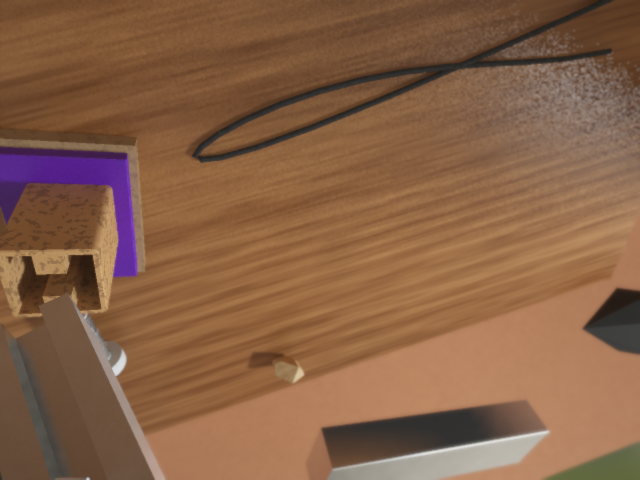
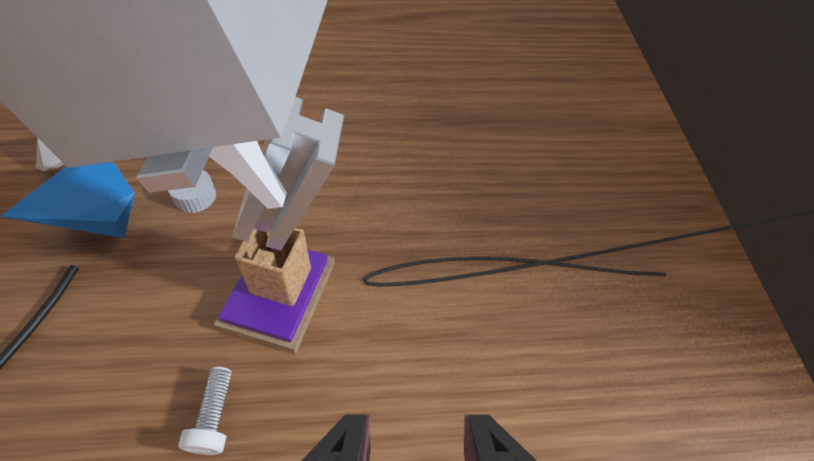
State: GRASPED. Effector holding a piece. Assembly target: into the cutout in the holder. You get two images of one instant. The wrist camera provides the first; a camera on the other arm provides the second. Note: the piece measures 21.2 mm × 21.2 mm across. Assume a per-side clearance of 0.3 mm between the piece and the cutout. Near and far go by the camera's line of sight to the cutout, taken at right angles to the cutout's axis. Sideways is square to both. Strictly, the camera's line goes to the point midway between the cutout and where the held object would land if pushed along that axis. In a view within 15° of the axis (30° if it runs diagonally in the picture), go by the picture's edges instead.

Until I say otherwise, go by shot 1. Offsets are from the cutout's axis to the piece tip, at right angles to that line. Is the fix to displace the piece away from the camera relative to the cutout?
No
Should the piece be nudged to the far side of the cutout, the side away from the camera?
No
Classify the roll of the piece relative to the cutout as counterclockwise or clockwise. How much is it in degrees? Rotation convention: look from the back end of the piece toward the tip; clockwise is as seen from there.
counterclockwise, 13 degrees
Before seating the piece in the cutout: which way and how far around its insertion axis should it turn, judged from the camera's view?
clockwise 13°
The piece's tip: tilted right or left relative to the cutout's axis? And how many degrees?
left, 23 degrees
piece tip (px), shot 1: (39, 337)
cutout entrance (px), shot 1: (54, 285)
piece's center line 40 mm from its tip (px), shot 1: (90, 473)
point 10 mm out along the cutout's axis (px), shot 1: (46, 310)
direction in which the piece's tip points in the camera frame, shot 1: [-0.62, -0.57, 0.54]
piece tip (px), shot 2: (261, 223)
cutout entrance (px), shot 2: (269, 243)
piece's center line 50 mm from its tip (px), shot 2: (289, 167)
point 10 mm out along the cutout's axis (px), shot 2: (266, 231)
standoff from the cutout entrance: 18.2 mm
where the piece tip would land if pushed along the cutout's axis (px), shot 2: (268, 245)
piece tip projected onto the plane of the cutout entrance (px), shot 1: (54, 287)
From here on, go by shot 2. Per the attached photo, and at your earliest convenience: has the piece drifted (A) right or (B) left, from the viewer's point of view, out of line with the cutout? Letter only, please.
B
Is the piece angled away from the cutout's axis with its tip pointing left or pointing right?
left
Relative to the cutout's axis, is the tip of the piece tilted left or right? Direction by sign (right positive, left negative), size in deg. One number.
-18
